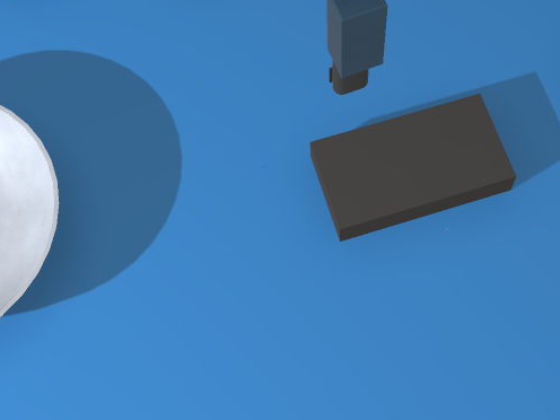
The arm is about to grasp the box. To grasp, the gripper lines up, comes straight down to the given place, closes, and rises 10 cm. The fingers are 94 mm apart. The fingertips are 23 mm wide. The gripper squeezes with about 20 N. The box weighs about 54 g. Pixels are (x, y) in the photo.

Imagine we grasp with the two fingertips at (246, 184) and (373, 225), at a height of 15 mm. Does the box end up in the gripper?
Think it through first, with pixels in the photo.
Way in: a finger hits the box at (388, 214).
Answer: No
